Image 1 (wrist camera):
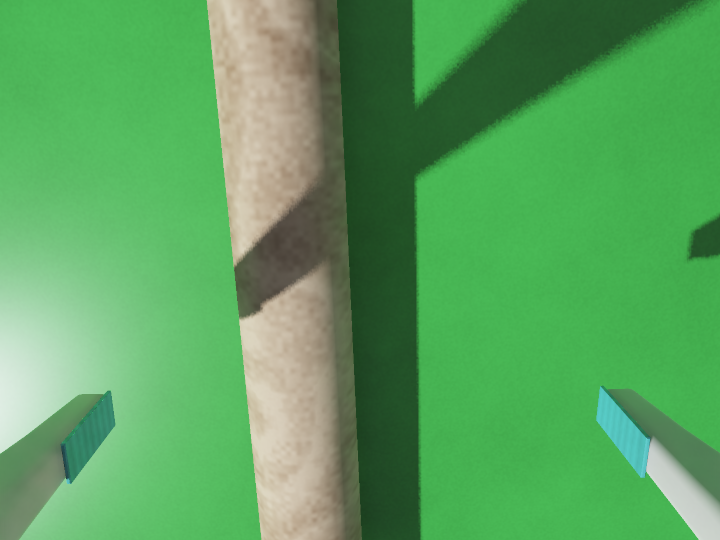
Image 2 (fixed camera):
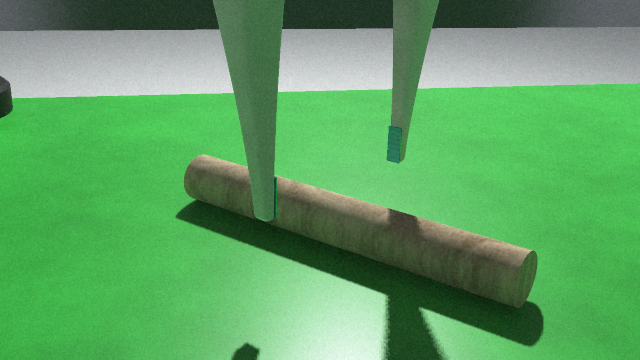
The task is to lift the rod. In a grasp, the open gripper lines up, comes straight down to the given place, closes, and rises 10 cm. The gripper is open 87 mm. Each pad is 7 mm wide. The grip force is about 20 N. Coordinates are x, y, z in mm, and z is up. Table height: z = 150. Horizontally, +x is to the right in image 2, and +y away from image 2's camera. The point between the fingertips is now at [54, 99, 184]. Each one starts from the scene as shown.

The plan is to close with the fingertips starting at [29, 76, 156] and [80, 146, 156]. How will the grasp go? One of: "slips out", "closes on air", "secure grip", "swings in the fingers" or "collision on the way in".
secure grip

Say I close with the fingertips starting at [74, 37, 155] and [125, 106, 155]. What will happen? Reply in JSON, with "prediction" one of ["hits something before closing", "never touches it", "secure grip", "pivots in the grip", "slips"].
{"prediction": "secure grip"}

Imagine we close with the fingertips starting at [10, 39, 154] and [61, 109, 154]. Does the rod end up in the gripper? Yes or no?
No

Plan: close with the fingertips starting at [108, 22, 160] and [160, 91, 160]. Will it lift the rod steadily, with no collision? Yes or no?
No

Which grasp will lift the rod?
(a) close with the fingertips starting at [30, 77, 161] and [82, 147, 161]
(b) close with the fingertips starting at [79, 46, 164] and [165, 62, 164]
(a)

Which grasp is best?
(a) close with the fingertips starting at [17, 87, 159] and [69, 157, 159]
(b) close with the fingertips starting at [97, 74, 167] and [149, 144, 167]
(a)

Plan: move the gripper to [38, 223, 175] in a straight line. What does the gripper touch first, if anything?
Nothing

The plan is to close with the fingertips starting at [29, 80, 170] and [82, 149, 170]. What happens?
It slips out of the fingers as they lift.

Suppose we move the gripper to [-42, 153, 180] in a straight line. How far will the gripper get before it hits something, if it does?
All the way

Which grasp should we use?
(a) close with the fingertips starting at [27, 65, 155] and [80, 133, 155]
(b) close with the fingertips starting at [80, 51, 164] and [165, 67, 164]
(a)
